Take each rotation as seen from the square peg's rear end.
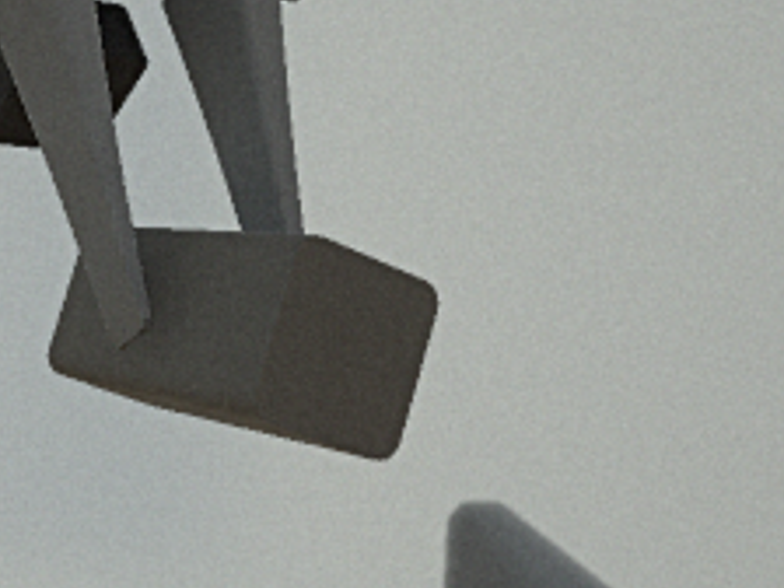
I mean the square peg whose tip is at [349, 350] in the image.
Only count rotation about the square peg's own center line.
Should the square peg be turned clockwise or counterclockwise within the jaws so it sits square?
Clockwise
